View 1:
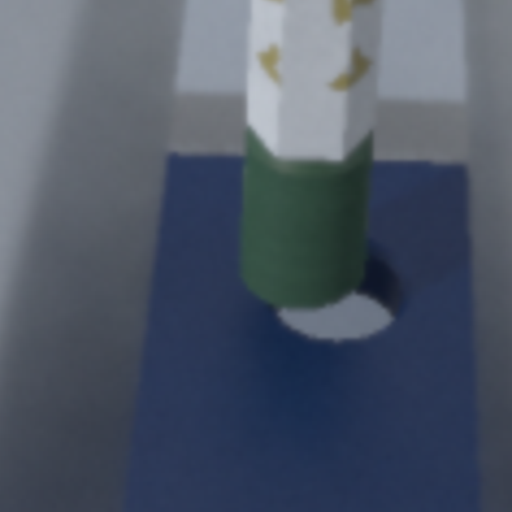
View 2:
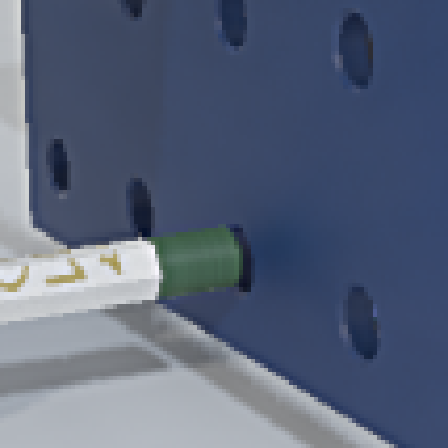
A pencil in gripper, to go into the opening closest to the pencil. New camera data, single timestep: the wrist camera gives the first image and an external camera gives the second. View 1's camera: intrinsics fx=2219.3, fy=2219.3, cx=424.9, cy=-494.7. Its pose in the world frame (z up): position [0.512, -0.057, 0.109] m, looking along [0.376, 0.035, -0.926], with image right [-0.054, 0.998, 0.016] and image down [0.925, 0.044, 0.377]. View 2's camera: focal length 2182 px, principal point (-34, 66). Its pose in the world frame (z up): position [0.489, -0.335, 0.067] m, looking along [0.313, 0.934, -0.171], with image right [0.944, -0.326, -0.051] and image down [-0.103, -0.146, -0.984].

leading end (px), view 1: (301, 277)
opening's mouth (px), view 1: (337, 284)
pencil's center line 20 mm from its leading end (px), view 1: (315, 36)
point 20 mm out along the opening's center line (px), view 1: (348, 49)
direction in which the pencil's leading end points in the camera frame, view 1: [-0.07, 0.93, 0.36]
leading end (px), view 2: (232, 256)
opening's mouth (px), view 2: (236, 260)
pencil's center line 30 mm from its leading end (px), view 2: (36, 286)
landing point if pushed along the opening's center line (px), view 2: (244, 254)
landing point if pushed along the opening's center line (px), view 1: (300, 298)
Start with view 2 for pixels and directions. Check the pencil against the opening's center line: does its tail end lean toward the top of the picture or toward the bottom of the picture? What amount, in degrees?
0°
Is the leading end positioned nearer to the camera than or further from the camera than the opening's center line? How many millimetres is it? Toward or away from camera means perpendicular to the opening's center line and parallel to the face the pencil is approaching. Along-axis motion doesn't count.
nearer, 2.8 mm
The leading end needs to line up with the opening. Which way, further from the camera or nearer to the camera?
further
